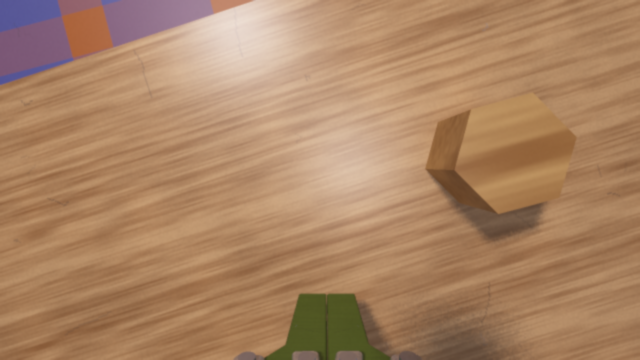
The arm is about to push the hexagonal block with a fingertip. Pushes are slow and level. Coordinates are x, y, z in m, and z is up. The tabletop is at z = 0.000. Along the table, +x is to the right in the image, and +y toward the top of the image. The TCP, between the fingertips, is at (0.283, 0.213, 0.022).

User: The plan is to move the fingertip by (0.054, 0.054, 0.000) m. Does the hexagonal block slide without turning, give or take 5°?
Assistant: Yes

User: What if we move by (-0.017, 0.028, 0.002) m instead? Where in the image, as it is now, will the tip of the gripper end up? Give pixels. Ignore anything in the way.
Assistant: (276, 238)

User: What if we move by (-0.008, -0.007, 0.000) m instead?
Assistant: (303, 338)

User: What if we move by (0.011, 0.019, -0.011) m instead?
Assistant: (356, 259)

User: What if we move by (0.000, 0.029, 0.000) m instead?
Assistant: (327, 237)

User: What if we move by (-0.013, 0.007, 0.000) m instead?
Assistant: (289, 298)
